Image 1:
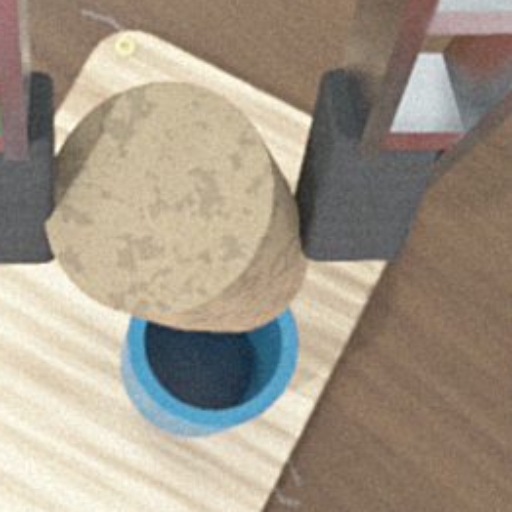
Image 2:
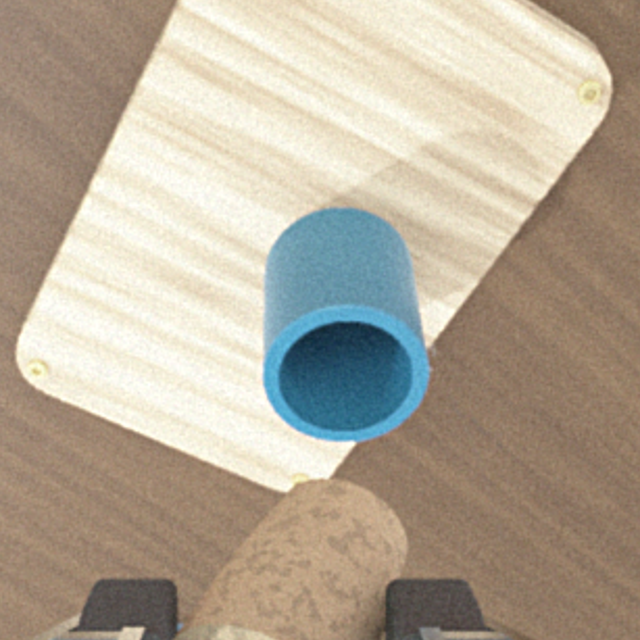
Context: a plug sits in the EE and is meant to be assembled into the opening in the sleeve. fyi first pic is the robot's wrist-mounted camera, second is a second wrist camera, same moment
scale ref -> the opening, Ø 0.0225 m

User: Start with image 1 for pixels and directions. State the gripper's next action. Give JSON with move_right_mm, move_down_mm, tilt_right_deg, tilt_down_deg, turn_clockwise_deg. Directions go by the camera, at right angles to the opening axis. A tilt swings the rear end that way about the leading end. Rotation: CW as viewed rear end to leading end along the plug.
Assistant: {"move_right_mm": 2.5, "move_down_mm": 4.7, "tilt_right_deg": 22, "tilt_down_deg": 0, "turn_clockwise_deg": 0}
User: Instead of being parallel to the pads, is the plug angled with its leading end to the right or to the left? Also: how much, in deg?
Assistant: Right, 22°
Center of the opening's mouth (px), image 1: [213, 341]
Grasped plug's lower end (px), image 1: [233, 256]
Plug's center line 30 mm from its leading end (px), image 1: [156, 198]
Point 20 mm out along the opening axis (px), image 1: [229, 322]
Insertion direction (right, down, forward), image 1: [-0.01, 0.18, 0.98]
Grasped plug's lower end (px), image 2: [341, 532]
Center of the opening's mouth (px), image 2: [345, 378]
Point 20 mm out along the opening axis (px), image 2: [350, 453]
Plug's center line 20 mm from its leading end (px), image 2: [287, 633]
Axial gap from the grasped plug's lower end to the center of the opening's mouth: 43 mm
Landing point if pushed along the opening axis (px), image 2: [331, 354]
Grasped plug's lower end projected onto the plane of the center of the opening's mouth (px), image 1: [197, 312]
